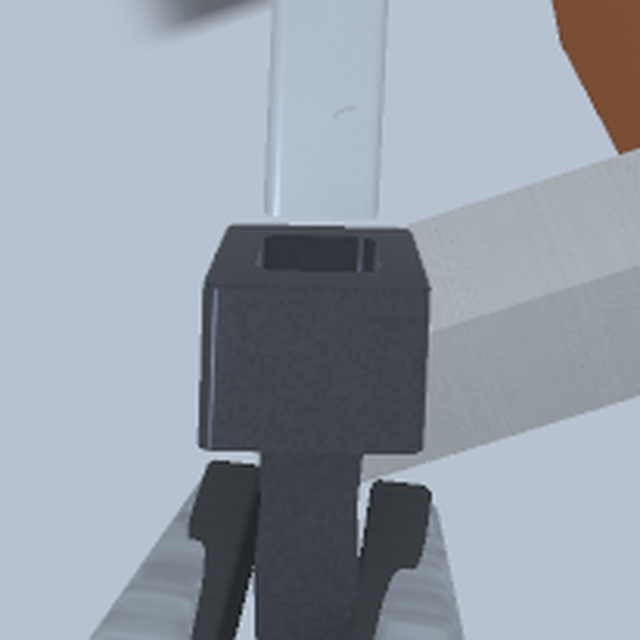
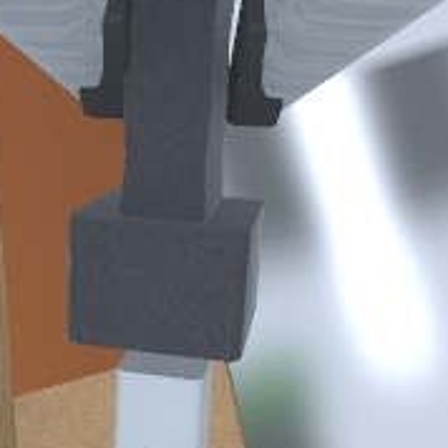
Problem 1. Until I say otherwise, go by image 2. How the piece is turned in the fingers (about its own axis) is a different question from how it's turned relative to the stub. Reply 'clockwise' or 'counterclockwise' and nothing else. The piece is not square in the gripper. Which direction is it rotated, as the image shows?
clockwise
